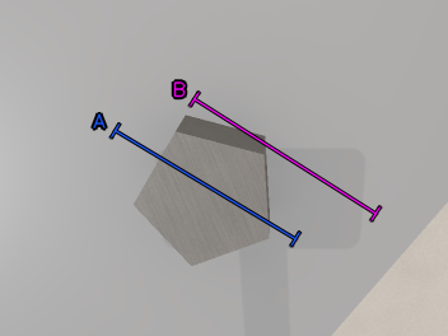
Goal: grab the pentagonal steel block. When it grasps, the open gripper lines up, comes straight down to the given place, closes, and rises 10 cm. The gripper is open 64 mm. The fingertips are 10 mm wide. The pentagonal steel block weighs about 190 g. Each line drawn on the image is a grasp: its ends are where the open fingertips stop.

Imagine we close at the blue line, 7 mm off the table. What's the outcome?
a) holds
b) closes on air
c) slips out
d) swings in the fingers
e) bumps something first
a
